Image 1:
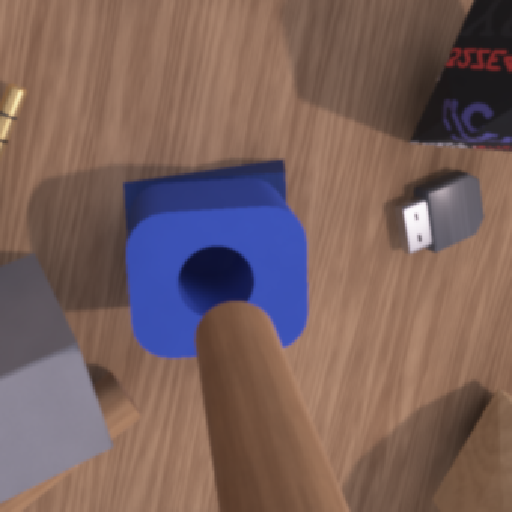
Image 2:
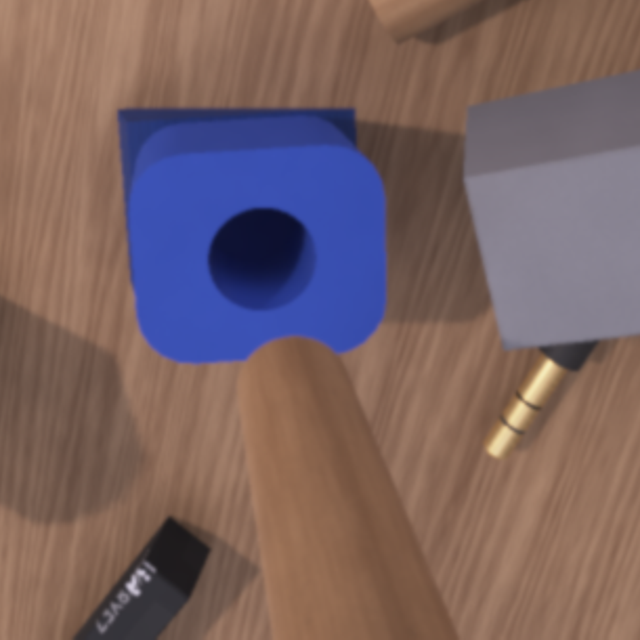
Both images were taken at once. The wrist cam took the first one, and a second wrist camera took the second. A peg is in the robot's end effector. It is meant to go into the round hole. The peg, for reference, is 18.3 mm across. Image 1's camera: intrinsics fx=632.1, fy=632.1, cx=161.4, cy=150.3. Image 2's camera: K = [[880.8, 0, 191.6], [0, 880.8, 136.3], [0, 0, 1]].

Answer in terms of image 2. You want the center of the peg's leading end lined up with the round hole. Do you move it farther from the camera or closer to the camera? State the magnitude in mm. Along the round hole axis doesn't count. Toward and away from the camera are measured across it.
Closer, 5.9 mm
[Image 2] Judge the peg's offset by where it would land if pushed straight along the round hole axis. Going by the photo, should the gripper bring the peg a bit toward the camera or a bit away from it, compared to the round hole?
A bit toward the camera, 5.9 mm.
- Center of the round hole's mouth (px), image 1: [216, 282]
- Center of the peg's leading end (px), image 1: [234, 338]
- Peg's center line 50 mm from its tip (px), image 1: [280, 505]
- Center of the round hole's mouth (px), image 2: [262, 259]
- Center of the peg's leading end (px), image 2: [293, 388]
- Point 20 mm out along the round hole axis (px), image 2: [272, 295]
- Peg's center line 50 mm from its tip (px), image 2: [356, 617]
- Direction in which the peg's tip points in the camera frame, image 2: [-0.02, -0.20, 0.98]
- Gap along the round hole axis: 44.8 mm
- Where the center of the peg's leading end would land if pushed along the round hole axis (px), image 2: [264, 286]
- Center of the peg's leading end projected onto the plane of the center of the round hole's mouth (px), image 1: [214, 263]
